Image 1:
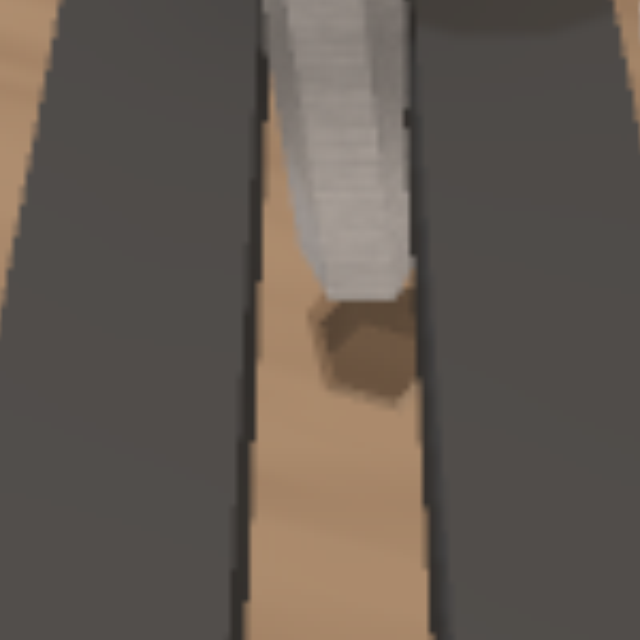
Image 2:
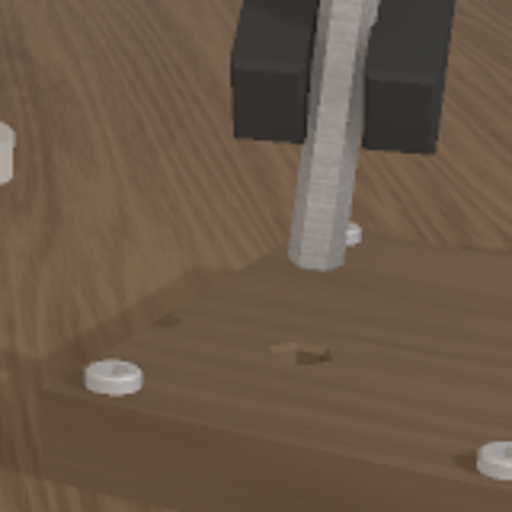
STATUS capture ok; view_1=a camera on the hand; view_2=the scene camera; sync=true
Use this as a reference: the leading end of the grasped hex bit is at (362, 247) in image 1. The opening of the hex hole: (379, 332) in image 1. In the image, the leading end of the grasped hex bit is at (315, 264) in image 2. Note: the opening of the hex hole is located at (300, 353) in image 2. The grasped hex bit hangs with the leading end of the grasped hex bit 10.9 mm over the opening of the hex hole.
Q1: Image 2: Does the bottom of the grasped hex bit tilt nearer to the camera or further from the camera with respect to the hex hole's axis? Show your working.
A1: If it were straight, the grasped hex bit would be seen about 73° from end-on
It's seen about 70° from end-on
Its top leans 73 - 70 = 3° nearer to the camera, so its bottom points further from the camera
Final answer: Further

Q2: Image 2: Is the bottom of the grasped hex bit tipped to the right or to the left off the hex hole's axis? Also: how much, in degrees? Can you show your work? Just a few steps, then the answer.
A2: Bottom at (315, 264)
20 mm back along its center line: (337, 93)
If it were straight, that would be at (327, 90)
The difference has a component of 9.6 px to the right
At about 9.13 px/mm, that's 9.6 / 9.13 = 1.1 mm
Its top leans asin(1.1 / 20) = 3° that way, so its bottom points to the left
Final answer: 3° left

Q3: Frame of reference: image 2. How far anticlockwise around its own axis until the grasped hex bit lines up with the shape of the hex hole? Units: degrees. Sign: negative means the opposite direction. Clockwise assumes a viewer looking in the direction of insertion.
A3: -15
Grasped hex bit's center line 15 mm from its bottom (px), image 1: (344, 103)
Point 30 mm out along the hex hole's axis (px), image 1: (385, 81)
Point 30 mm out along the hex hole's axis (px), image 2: (319, 96)
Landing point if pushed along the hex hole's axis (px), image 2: (308, 355)
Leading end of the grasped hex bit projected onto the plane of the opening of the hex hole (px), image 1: (361, 328)

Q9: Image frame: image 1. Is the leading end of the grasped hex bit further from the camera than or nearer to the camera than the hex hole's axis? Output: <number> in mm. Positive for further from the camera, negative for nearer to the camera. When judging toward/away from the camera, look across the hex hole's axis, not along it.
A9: 0.2
